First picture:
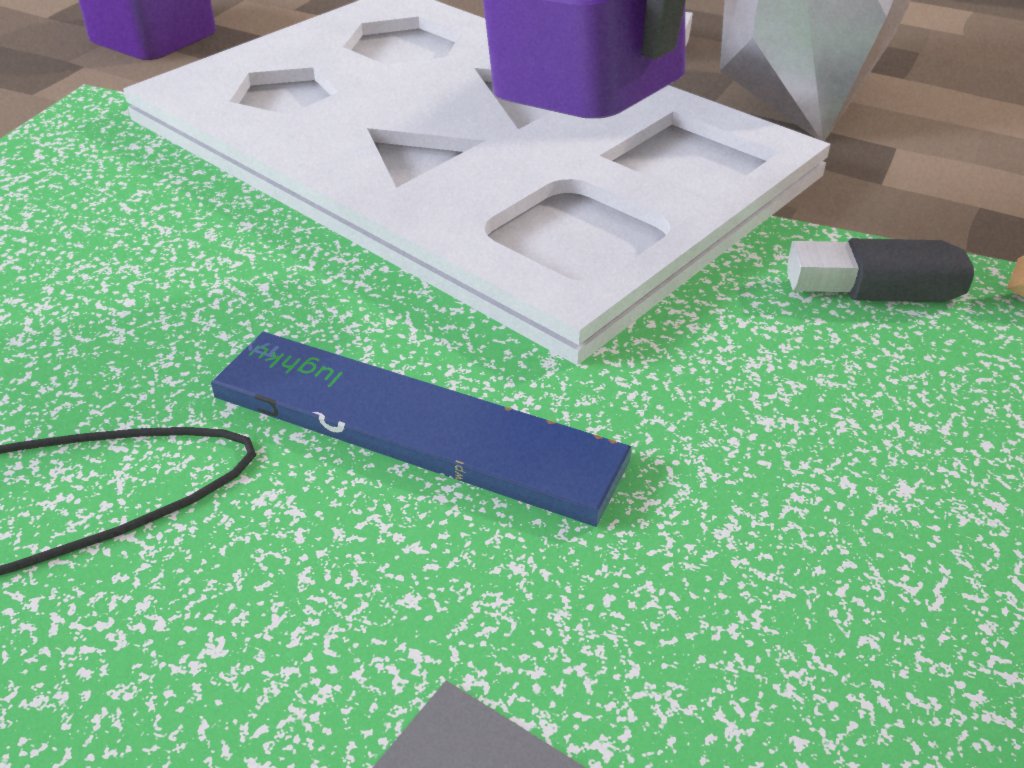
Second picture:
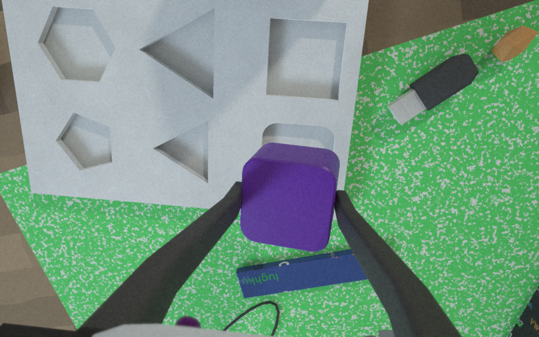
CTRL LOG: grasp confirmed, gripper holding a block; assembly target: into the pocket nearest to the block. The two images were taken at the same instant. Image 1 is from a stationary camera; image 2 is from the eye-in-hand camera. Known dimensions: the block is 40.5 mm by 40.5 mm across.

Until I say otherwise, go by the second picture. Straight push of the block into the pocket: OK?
Not yet. Tilt the block's rear end 8.5° right, pivoting on its leading end. Then slide it straight in.
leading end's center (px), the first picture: [589, 83]
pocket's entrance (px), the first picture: [577, 226]
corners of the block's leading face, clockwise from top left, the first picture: [485, 96], [577, 50], [692, 71], [603, 122]
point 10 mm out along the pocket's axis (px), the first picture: [579, 196]
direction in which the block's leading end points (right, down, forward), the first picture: [0.10, 0.81, 0.58]
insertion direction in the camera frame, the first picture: [-0.01, 0.75, 0.66]
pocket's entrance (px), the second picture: [296, 160]
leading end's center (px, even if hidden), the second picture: [296, 184]
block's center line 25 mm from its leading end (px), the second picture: [286, 203]
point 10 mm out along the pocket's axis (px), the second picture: [296, 165]
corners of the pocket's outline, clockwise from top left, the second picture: [262, 121], [336, 127], [328, 196], [259, 190]
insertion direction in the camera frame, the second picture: [0.08, -0.31, 0.95]
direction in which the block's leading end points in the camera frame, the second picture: [0.23, -0.30, 0.93]
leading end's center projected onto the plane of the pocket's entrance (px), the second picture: [297, 158]
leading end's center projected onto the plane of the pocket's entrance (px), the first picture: [580, 225]
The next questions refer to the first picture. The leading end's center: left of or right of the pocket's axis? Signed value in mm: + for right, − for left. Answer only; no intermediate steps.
0.8
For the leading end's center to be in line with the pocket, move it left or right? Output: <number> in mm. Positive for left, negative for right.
0.8
